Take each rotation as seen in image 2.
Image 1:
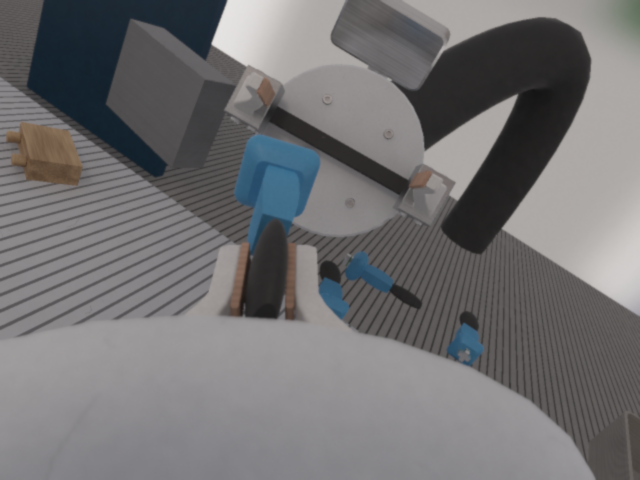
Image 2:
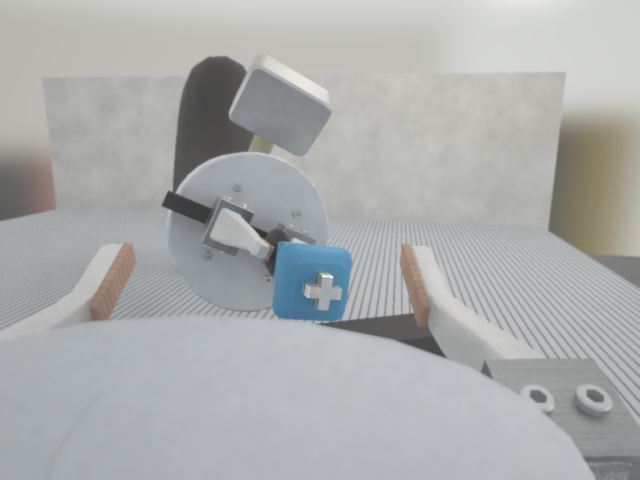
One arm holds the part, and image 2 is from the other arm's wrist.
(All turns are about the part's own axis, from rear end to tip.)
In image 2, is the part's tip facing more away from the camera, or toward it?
toward
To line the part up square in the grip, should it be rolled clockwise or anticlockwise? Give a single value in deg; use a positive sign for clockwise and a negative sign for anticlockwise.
17
